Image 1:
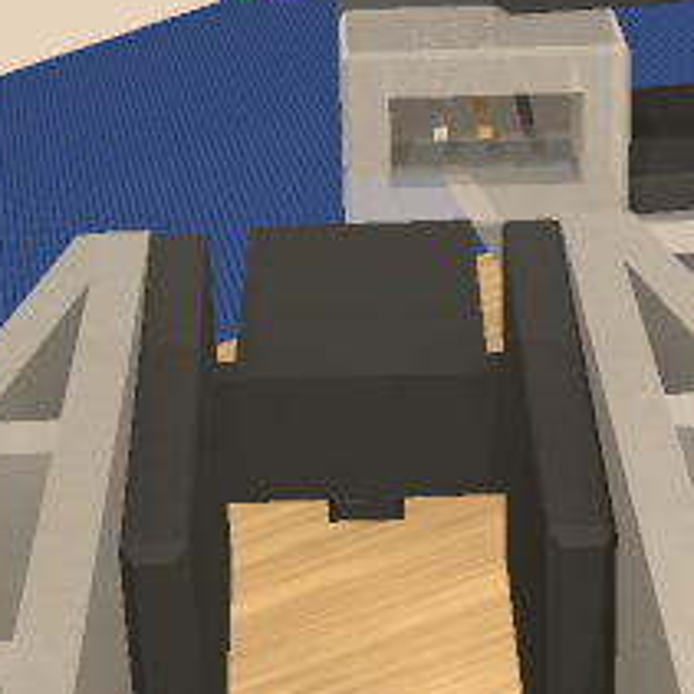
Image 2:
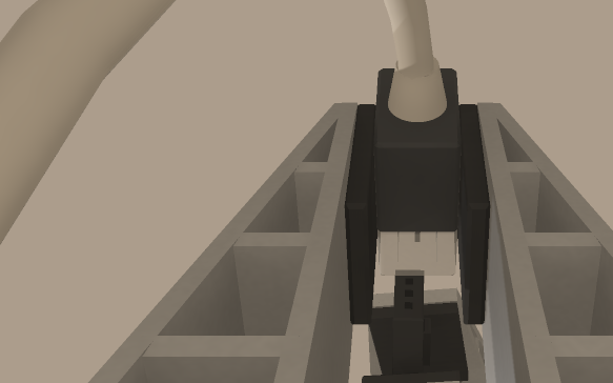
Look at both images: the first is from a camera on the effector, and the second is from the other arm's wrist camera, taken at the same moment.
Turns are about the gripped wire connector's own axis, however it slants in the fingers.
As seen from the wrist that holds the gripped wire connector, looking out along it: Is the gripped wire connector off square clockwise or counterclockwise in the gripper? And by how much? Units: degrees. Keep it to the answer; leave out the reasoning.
0.0°
